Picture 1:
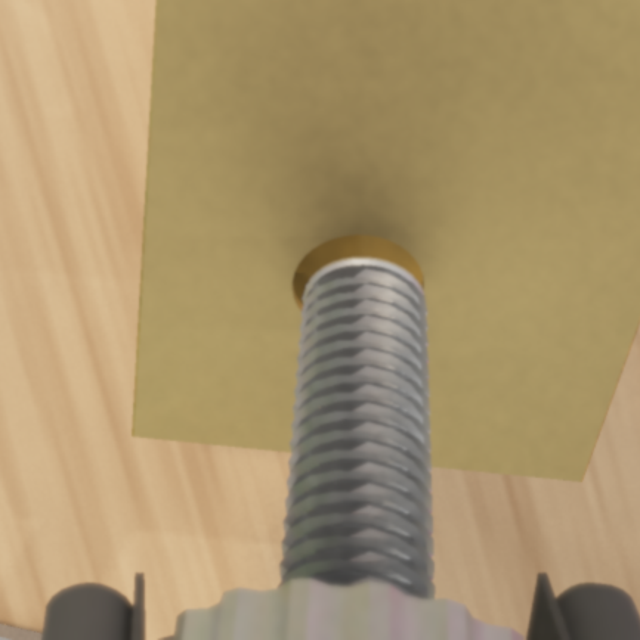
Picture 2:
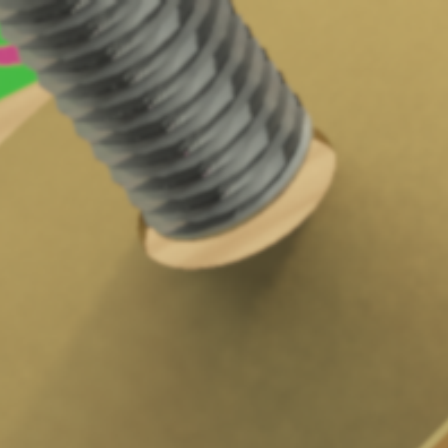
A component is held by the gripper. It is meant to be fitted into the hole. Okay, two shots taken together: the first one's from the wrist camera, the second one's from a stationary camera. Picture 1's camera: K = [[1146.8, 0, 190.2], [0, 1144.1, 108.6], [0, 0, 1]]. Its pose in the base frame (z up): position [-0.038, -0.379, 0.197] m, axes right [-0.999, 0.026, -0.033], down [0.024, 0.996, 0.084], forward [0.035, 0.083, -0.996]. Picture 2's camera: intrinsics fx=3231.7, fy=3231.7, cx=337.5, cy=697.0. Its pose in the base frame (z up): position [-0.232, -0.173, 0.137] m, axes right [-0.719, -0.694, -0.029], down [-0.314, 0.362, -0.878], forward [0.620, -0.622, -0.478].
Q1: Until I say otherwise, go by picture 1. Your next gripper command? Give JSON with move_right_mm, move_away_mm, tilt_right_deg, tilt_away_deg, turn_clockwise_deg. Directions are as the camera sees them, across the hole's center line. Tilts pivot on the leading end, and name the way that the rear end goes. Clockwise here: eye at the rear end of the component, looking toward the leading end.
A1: {"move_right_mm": -0.8, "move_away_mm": 0.0, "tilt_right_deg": 5, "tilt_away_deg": -5, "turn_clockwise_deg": 0}
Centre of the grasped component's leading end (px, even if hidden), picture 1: [364, 297]
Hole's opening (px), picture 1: [357, 286]
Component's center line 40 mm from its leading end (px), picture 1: [356, 584]
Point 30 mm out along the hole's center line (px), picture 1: [372, 466]
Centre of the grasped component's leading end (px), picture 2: [231, 173]
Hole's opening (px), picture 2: [235, 192]
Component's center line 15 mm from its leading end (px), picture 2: [131, 37]
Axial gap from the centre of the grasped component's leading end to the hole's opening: 2.2 mm
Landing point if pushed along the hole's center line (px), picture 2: [242, 193]
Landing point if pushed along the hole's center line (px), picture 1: [363, 286]
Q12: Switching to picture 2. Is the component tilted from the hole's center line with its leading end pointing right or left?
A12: Right
